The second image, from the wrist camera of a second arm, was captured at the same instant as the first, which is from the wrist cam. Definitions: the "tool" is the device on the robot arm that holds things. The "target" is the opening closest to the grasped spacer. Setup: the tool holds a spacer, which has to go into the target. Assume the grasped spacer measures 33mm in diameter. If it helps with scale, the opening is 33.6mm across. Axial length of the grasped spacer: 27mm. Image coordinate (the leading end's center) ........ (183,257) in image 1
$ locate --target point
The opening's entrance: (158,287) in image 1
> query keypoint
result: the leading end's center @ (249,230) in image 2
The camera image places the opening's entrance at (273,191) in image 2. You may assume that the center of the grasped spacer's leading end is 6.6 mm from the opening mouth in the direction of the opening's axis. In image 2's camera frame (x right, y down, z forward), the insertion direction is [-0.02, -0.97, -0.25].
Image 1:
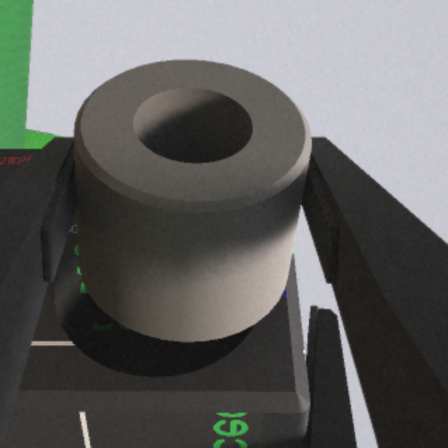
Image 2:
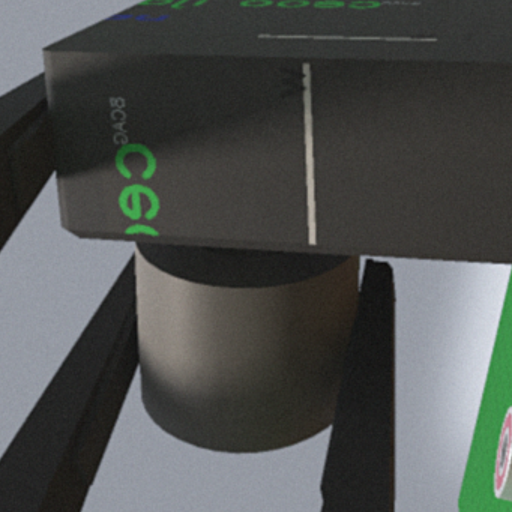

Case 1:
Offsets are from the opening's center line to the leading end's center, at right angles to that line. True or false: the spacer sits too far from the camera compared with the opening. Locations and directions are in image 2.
True

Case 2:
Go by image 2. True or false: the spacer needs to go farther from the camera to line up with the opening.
False

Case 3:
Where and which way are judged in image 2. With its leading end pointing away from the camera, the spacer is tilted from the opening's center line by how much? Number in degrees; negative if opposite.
-3.6

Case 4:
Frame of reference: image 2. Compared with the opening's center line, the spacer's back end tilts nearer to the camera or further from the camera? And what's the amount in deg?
3.6 degrees further

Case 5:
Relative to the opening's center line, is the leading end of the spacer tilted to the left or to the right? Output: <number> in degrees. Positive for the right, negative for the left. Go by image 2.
2.9

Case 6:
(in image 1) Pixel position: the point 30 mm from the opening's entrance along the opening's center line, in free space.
(149,152)

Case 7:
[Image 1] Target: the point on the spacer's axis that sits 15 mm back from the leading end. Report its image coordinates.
(188,187)

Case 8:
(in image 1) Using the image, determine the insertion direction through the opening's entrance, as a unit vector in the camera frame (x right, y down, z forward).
[0.05, 0.73, 0.68]

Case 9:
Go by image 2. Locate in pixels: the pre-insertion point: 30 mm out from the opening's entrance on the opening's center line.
(282,376)

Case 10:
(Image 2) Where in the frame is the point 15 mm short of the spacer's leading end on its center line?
(249,319)

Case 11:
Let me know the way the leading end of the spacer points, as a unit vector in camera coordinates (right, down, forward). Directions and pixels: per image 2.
[0.04, -0.95, -0.31]

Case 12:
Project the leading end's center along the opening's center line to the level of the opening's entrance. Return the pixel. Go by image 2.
(247,188)

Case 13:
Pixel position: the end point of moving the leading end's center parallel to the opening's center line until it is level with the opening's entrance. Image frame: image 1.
(184,283)

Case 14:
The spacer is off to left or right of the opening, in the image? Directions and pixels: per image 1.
Right

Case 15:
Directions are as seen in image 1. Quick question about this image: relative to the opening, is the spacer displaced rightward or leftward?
It's displaced rightward.
